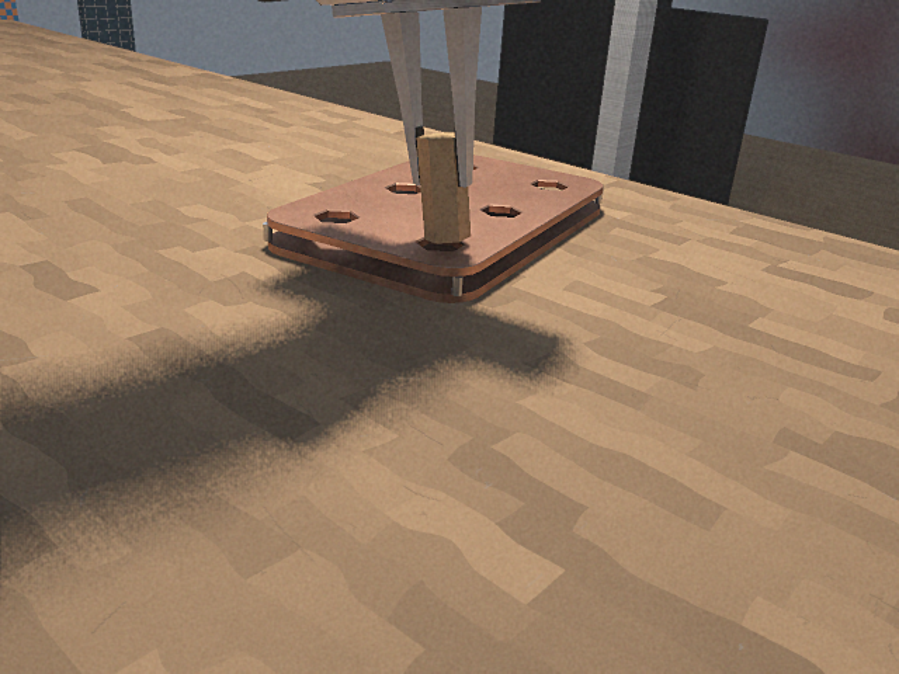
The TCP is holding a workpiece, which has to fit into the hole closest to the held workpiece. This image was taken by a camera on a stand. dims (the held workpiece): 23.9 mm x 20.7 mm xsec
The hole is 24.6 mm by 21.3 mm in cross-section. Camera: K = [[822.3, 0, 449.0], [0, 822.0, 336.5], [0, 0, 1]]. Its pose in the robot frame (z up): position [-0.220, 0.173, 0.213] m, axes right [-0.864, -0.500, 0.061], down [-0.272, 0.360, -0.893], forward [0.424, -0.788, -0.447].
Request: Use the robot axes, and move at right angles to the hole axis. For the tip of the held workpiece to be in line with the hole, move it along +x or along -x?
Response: +x
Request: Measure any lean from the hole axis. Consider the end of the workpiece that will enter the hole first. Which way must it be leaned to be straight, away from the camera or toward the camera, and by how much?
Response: Away from the camera, 5°
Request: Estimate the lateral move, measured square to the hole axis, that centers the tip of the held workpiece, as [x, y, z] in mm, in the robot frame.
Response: [3.3, 1.9, 0.0]
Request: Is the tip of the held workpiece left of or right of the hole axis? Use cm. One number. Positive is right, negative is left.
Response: 0.38
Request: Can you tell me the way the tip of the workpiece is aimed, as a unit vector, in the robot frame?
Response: [-0.16, 0.02, -0.99]
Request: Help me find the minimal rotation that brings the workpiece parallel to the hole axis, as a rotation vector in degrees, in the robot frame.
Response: [-1, -9, 0]
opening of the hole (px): [440, 243]
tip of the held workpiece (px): [447, 237]
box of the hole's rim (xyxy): [417, 235, 462, 250]
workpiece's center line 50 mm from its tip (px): [441, 138]
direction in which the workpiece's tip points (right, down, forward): [0.07, 0.93, 0.36]
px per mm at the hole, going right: 1.9
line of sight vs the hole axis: 70 degrees
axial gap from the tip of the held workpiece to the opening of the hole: 0.32 cm
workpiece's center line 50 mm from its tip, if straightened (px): [454, 140]
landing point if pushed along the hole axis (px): [447, 243]
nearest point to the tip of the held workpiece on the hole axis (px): [440, 237]
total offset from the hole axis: 0.38 cm
